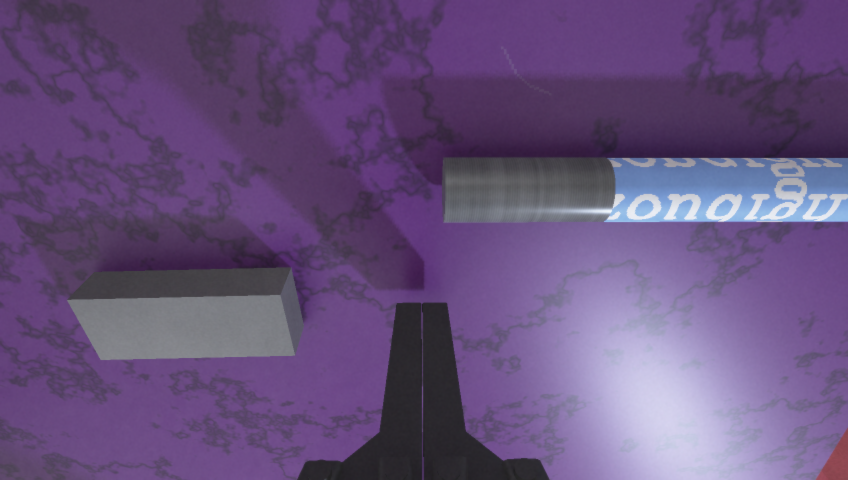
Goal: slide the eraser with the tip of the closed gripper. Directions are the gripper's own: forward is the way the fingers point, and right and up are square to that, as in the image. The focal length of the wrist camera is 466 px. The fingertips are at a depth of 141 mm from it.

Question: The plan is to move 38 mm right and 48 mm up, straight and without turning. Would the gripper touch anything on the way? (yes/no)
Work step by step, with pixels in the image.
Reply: Path of the gripper's tip: [421, 316] to [575, 170]
Height above the table: 7 mm to 7 mm
After 39 mm, a finger hits the marker at [541, 216].
Answer: yes
